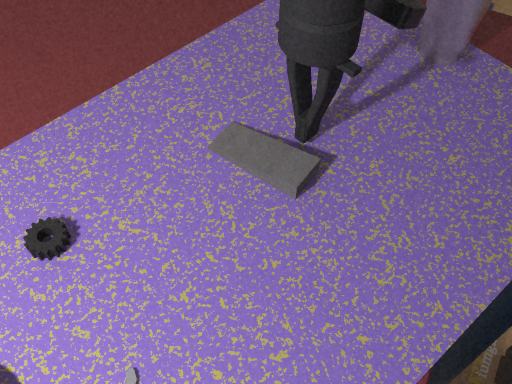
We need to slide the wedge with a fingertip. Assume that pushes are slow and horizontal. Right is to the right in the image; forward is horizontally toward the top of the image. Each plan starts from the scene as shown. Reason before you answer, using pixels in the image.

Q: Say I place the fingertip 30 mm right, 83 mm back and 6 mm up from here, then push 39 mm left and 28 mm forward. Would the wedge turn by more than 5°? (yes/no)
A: Center of mass: (273, 161)
Path: (342, 196) to (301, 172)
The line of the push goes through the center of mass.
That leaves almost no lever to turn it.
Answer: no

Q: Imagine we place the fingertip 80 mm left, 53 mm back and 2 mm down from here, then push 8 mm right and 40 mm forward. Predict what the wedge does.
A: Center of mass: (273, 161)
Path: (230, 175) to (239, 145)
Looking along the push, its line passes 40 mm left of the center of mass.
Pushing on the left turns it clockwise.
Answer: It slides, and turns clockwise by about 30° (seen from above).

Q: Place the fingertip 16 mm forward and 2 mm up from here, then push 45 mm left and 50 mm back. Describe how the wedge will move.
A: Center of mass: (273, 161)
Path: (305, 122) to (263, 158)
Looking along the push, its line passes 9 mm right of the center of mass.
Pushing on the right turns it counterclockwise.
Answer: It slides, and turns counterclockwise by about 20° (seen from above).

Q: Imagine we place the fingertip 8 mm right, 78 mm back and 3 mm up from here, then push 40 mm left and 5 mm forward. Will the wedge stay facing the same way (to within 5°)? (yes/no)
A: Center of mass: (273, 161)
Path: (319, 193) to (278, 189)
Looking along the push, its line passes 36 mm left of the center of mass.
Pushing on the left turns it clockwise.
Answer: no

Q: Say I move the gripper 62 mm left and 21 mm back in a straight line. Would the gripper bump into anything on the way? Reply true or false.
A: Path of the gripper's tip: (306, 134) to (248, 149)
Height above the table: 8 mm to 8 mm
After 19 mm, a finger hits the wedge at (285, 144).
Answer: true
